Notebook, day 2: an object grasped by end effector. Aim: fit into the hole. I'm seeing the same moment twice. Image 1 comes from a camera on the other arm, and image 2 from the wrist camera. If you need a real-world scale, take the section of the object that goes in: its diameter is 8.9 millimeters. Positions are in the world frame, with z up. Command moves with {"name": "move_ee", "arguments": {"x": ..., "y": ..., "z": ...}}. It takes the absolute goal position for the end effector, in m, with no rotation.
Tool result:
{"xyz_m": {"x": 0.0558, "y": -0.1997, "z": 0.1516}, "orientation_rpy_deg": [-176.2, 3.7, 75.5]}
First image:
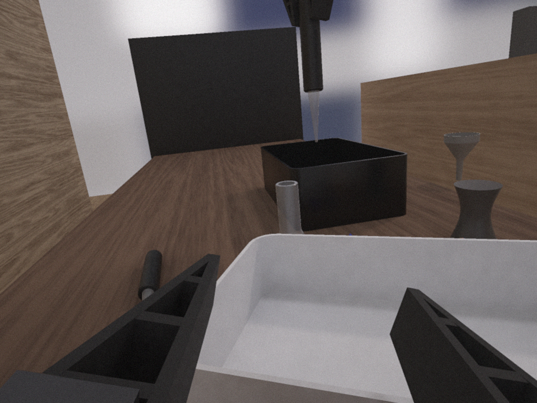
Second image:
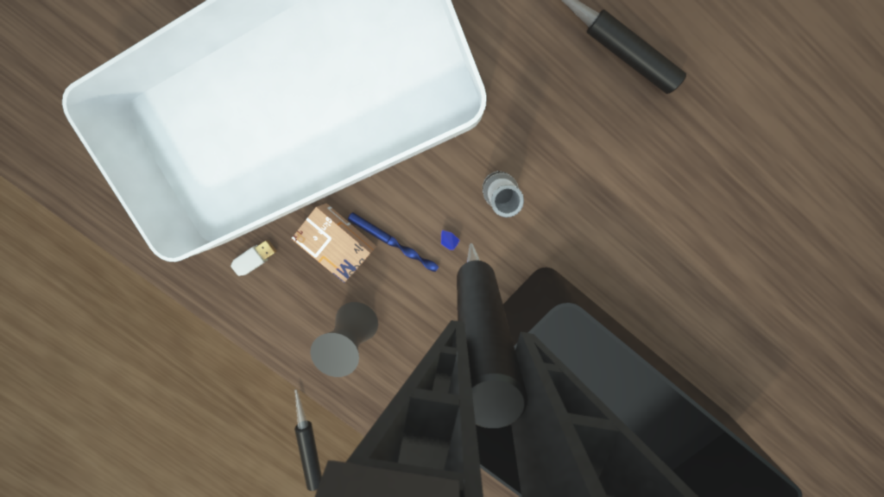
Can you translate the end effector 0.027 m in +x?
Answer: {"name": "move_ee", "arguments": {"x": 0.0828, "y": -0.1997, "z": 0.1516}}
